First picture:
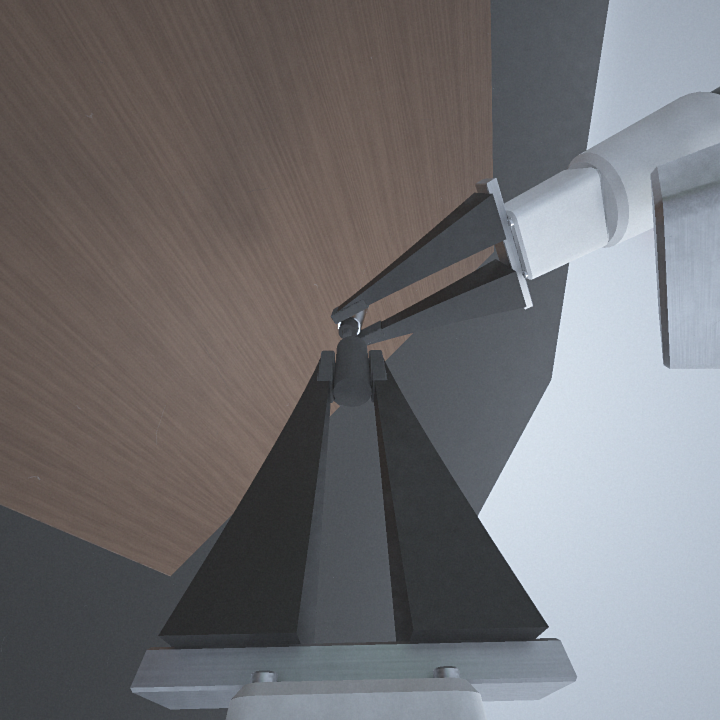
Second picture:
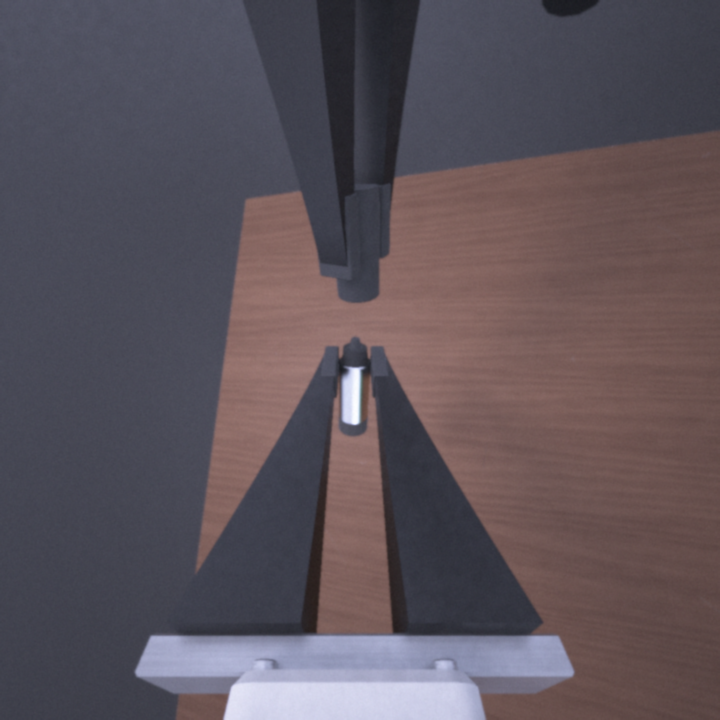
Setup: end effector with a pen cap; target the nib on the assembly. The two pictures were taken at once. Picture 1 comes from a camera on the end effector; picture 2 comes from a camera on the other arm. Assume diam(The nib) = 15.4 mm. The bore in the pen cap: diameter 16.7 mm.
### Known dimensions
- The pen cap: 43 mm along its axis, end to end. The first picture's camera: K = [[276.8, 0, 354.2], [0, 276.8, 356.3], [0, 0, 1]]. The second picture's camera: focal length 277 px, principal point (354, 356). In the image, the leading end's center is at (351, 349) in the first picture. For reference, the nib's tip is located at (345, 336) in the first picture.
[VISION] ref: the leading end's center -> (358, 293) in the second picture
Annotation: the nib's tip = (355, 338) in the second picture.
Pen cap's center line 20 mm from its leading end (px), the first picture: (352, 366)
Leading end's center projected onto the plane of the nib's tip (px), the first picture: (358, 329)
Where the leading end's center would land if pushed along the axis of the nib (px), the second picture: (357, 347)
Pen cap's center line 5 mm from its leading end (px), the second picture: (358, 283)
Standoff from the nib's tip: 28.3 mm
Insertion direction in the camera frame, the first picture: [0.17, -0.54, 0.83]
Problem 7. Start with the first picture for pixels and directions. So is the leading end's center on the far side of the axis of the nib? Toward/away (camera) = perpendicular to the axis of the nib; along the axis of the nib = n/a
No
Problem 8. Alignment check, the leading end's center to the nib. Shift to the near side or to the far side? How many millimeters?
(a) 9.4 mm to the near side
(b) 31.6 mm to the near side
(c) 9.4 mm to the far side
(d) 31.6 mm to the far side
c
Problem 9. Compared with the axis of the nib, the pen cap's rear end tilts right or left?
Right
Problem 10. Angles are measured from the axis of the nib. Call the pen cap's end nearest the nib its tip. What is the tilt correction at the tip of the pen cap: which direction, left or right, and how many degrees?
Right, 9.8°
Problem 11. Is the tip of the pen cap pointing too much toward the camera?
No
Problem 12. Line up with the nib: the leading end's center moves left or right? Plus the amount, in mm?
Left, 7.2 mm
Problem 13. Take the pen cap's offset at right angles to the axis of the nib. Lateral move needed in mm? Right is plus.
-7.2 mm
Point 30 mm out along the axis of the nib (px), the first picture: (336, 357)
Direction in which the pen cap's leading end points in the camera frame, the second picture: [0.06, 0.79, 0.61]
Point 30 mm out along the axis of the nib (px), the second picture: (357, 284)
